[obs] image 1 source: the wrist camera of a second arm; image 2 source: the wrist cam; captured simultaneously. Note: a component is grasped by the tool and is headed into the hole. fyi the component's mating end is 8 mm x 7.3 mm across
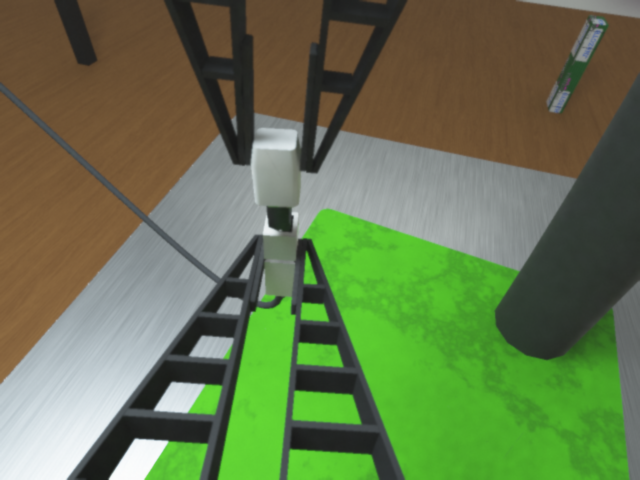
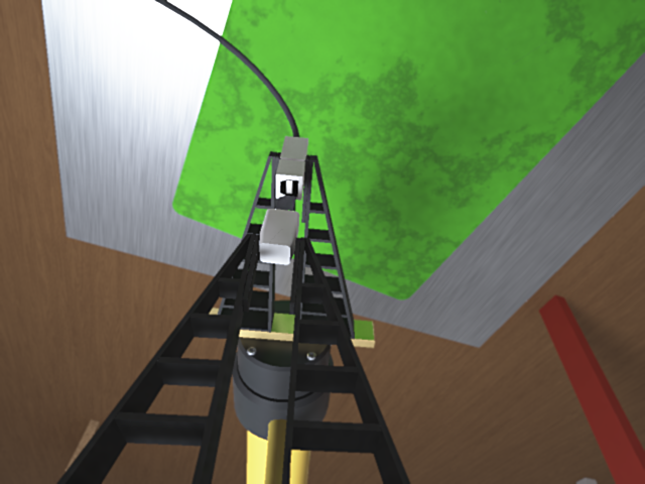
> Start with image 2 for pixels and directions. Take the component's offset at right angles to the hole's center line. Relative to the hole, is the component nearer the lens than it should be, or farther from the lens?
Farther
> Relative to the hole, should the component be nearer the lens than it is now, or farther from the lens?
Nearer
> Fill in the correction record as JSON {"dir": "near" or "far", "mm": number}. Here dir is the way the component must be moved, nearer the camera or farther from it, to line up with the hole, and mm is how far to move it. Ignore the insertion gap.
{"dir": "near", "mm": 4.6}
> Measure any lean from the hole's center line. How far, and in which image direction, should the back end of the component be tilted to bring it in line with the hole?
2.1° to the right
